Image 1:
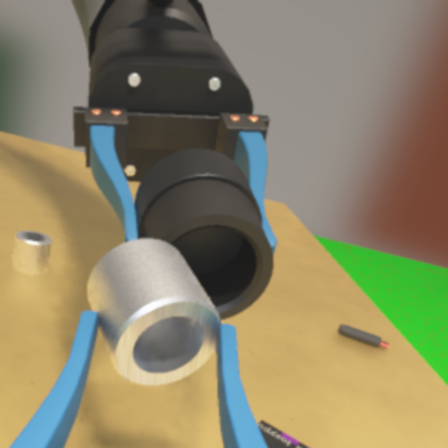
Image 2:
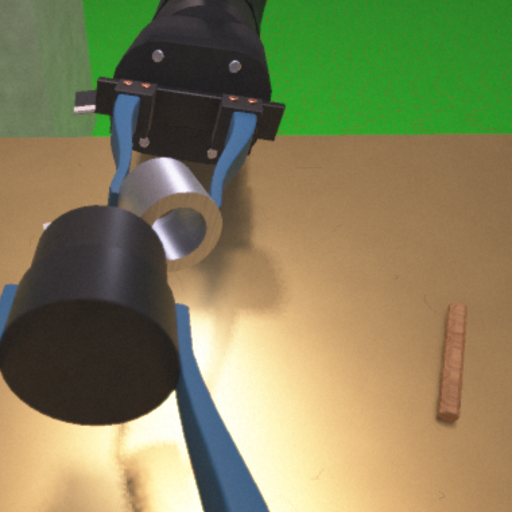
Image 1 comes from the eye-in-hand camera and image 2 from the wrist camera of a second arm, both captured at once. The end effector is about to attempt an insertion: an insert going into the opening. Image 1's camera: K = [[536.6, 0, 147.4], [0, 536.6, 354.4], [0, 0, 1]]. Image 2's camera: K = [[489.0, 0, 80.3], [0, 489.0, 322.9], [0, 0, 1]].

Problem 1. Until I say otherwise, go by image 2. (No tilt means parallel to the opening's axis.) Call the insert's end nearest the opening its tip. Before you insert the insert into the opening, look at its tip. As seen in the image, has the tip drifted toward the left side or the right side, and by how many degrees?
The right side, 14 degrees
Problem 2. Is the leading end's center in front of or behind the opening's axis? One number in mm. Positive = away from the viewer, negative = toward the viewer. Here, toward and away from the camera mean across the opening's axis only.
-1.8
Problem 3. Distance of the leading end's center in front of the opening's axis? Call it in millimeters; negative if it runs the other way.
+1.8
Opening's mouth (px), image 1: (209, 273)
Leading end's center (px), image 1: (137, 284)
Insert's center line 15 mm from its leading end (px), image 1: (156, 320)
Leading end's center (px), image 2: (177, 234)
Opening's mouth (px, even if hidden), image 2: (100, 265)
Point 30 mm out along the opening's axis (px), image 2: (106, 212)
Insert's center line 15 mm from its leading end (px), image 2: (163, 209)
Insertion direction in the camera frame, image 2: [-0.10, 0.65, -0.75]
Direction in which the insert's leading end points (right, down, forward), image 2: [0.15, 0.65, -0.75]
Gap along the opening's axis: 13.0 mm
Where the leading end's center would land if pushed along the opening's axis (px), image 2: (180, 259)
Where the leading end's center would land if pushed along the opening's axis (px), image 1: (135, 256)
